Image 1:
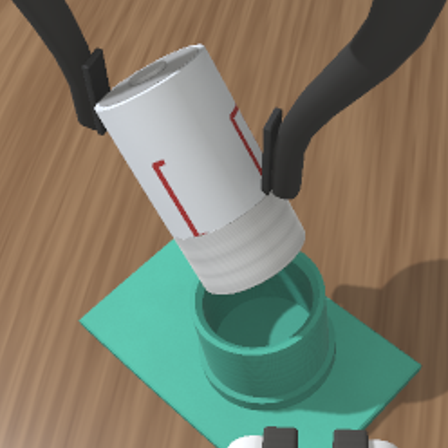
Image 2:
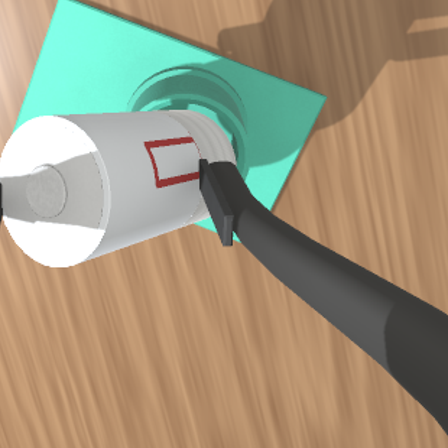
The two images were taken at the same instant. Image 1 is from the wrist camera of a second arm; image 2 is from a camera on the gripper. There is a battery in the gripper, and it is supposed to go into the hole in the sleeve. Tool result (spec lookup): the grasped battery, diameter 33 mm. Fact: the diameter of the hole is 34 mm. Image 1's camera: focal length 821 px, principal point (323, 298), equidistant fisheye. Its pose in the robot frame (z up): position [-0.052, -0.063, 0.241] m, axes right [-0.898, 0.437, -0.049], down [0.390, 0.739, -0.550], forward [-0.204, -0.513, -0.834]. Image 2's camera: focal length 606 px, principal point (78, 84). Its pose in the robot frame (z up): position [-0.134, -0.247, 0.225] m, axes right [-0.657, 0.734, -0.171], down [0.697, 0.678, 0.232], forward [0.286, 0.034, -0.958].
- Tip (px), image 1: (254, 258)
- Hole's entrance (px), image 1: (256, 295)
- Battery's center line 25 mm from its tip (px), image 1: (212, 187)
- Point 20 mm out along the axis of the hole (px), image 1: (248, 255)
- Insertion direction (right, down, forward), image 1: [0.05, 0.55, 0.83]
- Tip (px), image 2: (184, 165)
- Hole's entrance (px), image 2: (184, 155)
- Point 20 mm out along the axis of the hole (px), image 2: (184, 179)
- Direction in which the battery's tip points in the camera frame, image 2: [0.63, 0.01, 0.78]
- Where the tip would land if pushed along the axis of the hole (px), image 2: (184, 147)
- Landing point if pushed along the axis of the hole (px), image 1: (260, 288)

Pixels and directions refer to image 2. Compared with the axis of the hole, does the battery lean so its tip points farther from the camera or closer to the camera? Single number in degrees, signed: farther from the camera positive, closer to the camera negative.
+14

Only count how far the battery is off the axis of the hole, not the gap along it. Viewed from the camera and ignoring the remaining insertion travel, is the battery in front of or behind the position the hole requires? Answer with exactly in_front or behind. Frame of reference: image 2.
in_front

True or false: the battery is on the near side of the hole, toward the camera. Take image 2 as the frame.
True

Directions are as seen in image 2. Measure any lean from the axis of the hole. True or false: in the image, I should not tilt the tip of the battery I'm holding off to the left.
False

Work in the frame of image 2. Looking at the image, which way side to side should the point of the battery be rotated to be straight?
Left

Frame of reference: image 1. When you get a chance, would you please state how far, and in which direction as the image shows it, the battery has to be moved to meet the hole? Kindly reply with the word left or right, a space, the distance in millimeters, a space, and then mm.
left 1.5 mm

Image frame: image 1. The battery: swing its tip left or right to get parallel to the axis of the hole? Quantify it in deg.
17 deg left

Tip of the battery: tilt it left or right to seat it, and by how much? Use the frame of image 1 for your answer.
Left by 17°
